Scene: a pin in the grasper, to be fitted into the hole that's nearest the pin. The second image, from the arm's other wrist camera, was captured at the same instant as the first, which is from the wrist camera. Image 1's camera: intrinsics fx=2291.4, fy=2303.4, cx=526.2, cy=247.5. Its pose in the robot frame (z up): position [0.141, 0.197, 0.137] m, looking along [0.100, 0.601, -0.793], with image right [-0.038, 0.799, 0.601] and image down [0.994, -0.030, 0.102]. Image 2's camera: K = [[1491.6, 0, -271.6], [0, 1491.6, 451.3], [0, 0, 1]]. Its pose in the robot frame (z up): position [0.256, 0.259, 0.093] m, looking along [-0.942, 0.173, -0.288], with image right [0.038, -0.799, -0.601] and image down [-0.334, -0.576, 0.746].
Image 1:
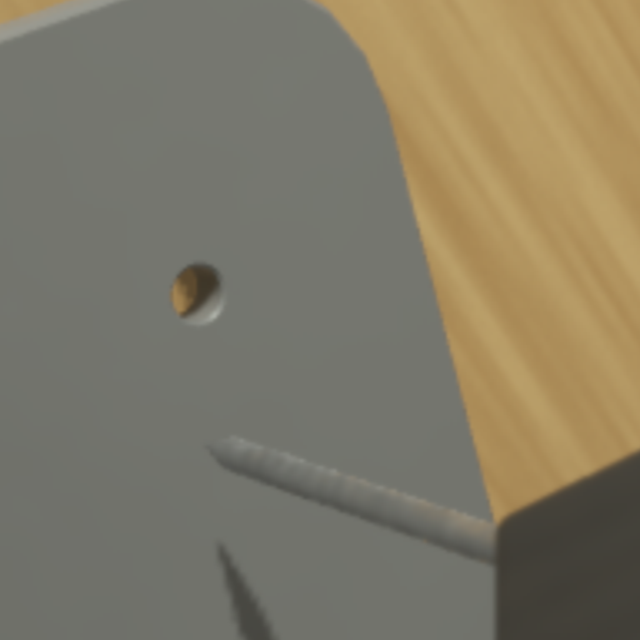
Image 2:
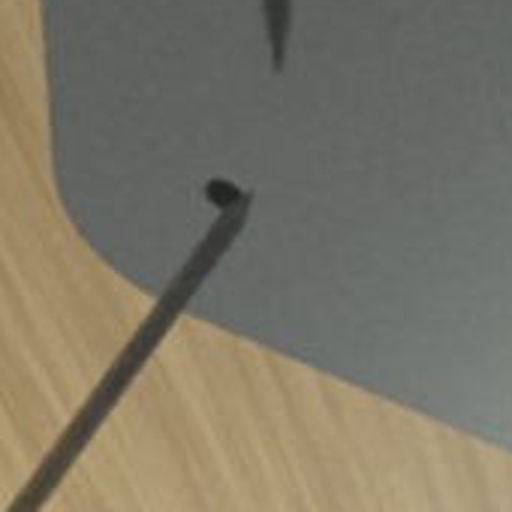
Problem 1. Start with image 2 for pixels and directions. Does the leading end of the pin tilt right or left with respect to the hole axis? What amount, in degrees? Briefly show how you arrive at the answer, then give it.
Leading end at [252, 191]
20 mm back along its center line: [100, 402]
If it were straight, that would be at [100, 402]
The difference has a component of 0.0 px right
At about 15.43 px/mm, that's 0.0 / 15.43 = 0.0 mm
Its tail end leans asin(0.0 / 20) = 0° that way
Final answer: 0°
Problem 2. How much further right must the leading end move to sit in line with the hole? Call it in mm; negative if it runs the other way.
-1.5
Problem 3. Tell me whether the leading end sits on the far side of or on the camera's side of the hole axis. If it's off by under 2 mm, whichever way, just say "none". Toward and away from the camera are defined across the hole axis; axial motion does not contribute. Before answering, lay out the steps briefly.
Image 2: leading end at [252, 191], hole at [224, 195]
Image 1: leading end at [207, 445], hole at [198, 294]
Let g be the gap along the axis, d the offset away from image 2's camera, and s the offset to the right in image 2
s ≈ 1.5 mm
In image 2 it looks -1.2 mm out along the axis: 0.82 g + 0.58 d = -1.2
In image 1 it looks 8.0 mm across the axis (down is positive): -0.97 d + 0.25 s = 8.0
Solving: g = 4.1 mm, d = -7.9 mm
Final answer: Camera's side
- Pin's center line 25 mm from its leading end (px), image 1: [469, 537]
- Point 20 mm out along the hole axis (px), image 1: [393, 342]
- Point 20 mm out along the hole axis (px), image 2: [83, 389]
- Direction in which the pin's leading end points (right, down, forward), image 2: [0.60, -0.75, 0.29]
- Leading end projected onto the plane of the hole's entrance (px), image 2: [280, 151]
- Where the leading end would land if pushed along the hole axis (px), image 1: [172, 433]
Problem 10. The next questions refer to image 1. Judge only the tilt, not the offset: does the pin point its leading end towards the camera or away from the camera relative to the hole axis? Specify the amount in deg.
0°
